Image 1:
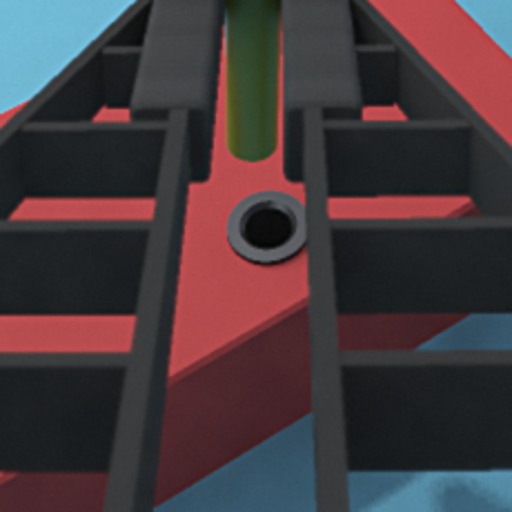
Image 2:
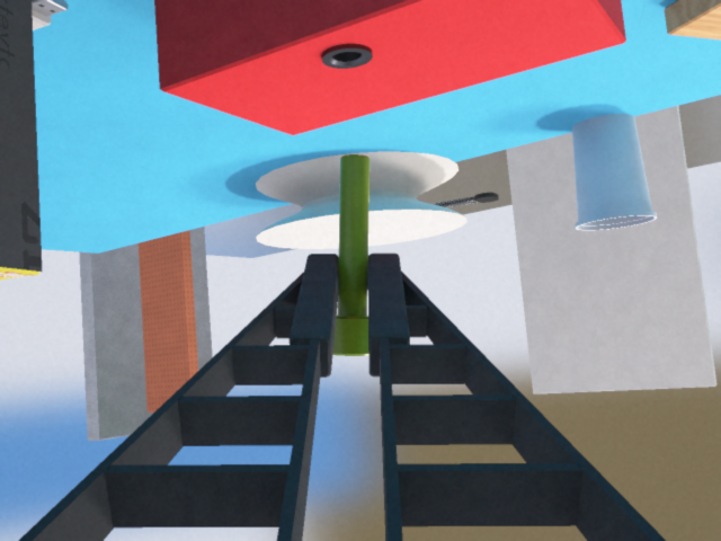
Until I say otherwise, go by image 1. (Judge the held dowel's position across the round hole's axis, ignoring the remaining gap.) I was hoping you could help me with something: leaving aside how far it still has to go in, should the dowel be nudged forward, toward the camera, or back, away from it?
back

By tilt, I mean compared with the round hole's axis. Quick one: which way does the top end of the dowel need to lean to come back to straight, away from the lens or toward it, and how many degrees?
Toward the lens, 4°

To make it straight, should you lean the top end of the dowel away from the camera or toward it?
toward

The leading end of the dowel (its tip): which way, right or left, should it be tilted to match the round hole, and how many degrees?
Right, 7°

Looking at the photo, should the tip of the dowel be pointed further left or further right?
It should be pointed further right.

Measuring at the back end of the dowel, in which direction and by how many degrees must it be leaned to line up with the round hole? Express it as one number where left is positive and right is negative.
+7°
